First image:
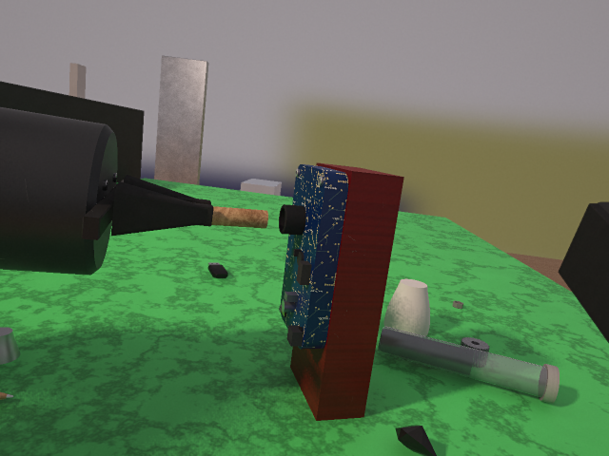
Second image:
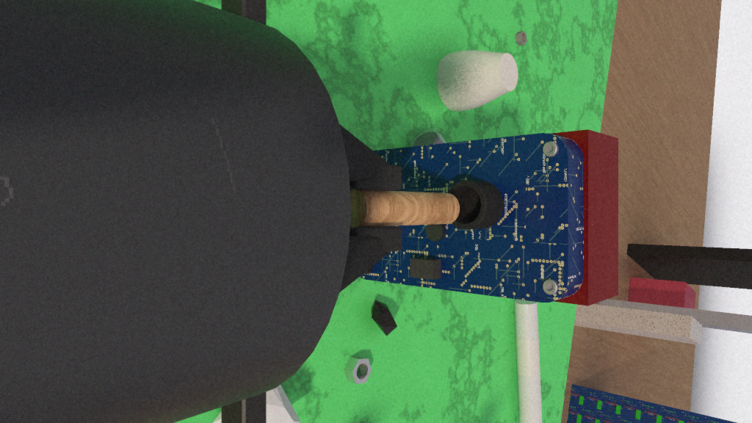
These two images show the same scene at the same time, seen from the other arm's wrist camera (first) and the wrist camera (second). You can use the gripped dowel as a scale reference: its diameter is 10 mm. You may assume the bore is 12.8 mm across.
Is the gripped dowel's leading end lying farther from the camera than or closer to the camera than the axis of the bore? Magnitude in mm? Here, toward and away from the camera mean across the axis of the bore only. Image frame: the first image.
1.1 mm closer
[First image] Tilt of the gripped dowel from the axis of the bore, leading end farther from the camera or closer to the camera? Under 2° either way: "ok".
ok
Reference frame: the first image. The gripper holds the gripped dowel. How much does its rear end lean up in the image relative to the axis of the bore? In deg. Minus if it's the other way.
0
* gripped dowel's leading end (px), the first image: (266, 219)
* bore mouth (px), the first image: (282, 219)
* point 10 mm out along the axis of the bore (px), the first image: (264, 217)
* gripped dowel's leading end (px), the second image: (446, 208)
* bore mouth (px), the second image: (464, 204)
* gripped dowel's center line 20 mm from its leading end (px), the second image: (407, 208)
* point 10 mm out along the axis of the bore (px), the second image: (447, 204)
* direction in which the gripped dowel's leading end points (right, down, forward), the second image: [0.68, 0.00, 0.73]
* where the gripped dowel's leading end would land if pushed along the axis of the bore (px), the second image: (462, 208)
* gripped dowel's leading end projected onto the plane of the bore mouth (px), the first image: (282, 220)
